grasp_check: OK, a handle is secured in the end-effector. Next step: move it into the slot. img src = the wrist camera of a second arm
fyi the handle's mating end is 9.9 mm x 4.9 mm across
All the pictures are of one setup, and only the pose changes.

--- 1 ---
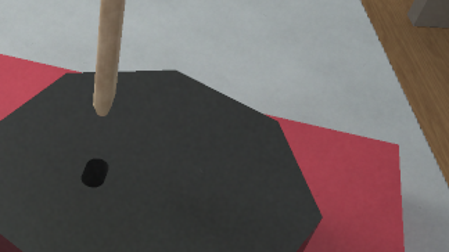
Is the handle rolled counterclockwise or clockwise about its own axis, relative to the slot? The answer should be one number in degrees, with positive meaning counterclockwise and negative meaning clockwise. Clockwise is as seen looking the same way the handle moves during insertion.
+2

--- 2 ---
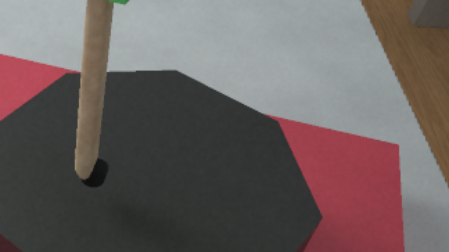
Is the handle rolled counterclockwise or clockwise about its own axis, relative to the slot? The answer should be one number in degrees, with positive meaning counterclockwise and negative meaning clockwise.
0
